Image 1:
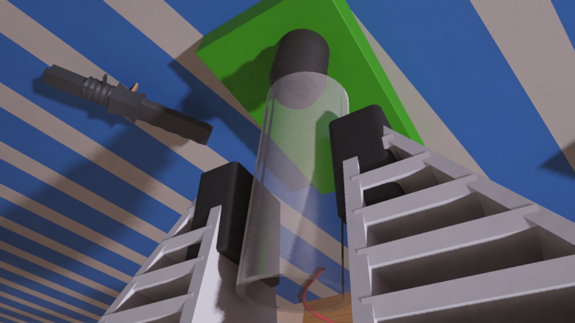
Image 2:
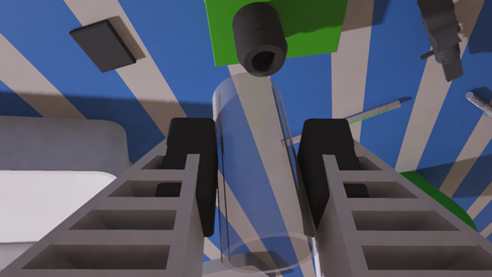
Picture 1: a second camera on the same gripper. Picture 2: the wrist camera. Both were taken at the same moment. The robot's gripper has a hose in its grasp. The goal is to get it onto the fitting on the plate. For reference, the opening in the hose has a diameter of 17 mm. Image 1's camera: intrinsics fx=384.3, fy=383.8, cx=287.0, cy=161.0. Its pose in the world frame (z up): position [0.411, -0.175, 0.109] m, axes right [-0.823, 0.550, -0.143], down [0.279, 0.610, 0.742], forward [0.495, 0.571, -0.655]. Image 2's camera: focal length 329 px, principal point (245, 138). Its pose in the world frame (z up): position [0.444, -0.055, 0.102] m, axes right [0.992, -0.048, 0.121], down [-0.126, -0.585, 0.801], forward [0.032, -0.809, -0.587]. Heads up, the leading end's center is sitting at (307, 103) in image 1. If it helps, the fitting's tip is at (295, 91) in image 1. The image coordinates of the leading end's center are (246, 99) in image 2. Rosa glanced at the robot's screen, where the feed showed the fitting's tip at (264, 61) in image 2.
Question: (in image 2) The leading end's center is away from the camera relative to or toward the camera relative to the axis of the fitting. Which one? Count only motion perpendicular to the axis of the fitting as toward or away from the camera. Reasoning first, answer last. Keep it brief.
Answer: Image 2: leading end at (246, 99), fitting at (264, 61)
Image 1: leading end at (307, 103), fitting at (295, 91)
Let g be the gap along the axis, d the offset away from image 2's camera, and s the offset to the right in image 2
s ≈ -7.6 mm
In image 2 it looks 9.3 mm out along the axis: 0.67 g + 0.74 d + 0.04 s = 9.3
In image 1 it looks 2.1 mm out along the axis: 0.63 g - 0.51 d + 0.59 s = 2.1
Solving: g = 12.1 mm, d = 2.0 mm
So: Away
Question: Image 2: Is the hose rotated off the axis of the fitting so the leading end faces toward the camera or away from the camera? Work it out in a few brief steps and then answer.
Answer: Leading end at (246, 99)
30 mm back along its center line: (259, 184)
If it were straight, that would be at (261, 189)
The difference has a component of 5.4 px toward the camera
At about 1.94 px/mm, that's 5.4 / 1.94 = 2.8 mm
Its back end leans asin(2.8 / 30) = 5° that way, so its leading end points away from the camera
So: Away
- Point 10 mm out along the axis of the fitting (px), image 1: (290, 115)
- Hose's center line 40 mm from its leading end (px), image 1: (296, 256)
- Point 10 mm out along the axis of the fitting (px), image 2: (269, 84)
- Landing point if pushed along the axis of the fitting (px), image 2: (241, 71)
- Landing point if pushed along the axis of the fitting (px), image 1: (312, 73)
